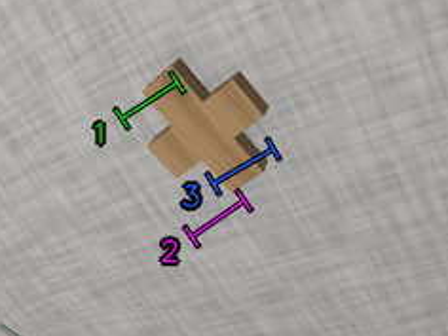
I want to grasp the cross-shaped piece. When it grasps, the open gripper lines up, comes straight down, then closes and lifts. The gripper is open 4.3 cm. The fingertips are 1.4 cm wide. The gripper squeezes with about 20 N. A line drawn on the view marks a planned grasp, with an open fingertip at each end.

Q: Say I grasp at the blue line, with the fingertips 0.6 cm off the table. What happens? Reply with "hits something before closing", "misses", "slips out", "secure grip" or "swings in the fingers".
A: secure grip
